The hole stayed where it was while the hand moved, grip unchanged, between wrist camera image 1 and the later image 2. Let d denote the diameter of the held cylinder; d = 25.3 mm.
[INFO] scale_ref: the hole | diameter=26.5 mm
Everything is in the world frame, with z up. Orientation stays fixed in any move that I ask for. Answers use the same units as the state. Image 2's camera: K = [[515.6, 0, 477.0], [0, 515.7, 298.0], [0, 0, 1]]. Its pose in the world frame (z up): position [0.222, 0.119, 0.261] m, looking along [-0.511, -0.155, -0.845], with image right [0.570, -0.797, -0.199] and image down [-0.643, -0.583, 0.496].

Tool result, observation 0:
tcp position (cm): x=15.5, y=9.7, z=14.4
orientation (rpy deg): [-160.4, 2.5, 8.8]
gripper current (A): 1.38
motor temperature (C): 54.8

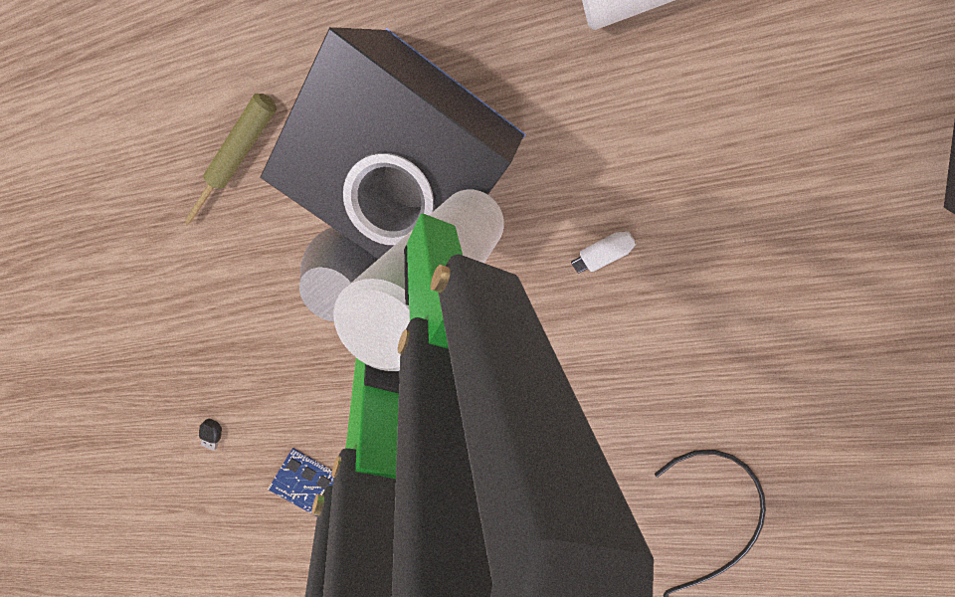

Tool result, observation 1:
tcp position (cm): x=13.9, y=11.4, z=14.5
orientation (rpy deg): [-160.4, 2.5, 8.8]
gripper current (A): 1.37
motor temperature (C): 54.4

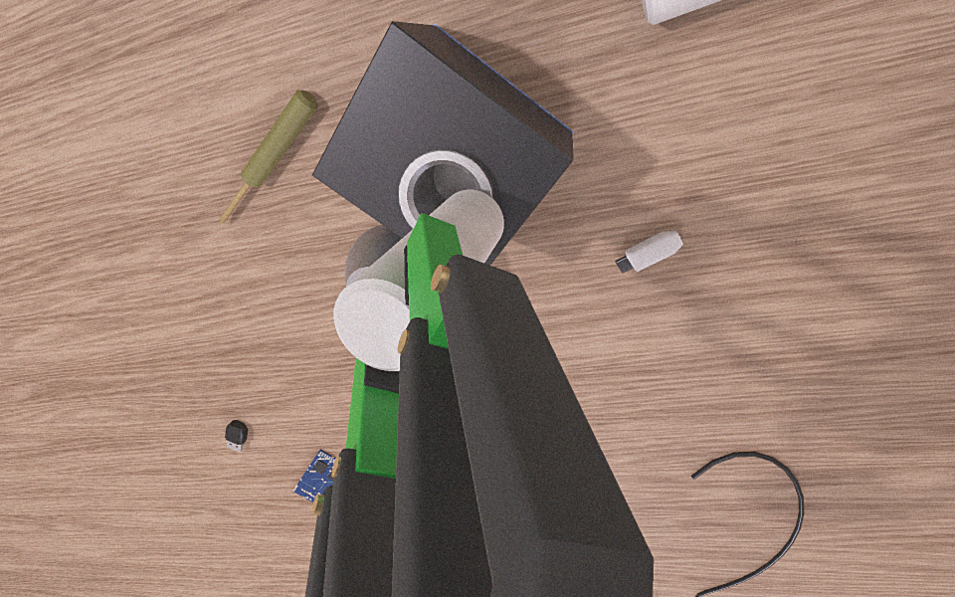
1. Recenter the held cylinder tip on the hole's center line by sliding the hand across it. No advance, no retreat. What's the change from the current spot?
x=-0.1, y=1.4, z=0.0
